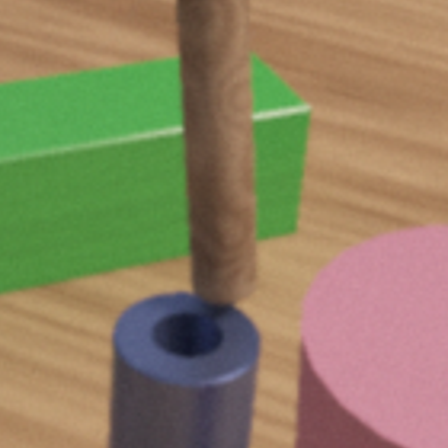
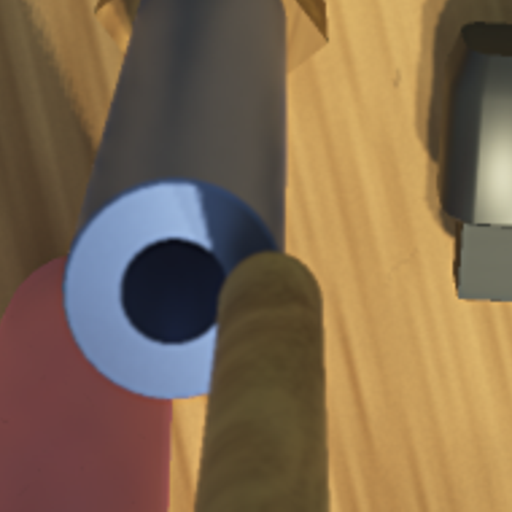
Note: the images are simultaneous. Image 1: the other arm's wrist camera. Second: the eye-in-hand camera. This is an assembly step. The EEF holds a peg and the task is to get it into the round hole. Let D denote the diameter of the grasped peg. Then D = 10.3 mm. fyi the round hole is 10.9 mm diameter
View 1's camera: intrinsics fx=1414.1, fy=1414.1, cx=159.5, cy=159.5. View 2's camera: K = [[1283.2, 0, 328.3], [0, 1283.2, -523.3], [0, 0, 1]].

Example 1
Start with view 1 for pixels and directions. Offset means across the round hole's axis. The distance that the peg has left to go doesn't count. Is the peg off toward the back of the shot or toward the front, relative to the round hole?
Toward the back
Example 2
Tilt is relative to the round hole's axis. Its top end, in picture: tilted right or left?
left
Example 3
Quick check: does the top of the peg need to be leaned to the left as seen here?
No.
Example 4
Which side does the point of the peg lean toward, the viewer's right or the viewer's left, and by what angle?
The viewer's right, 7°
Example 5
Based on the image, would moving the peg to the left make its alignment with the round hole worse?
No
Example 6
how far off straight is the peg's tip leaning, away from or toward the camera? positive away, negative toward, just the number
-4°
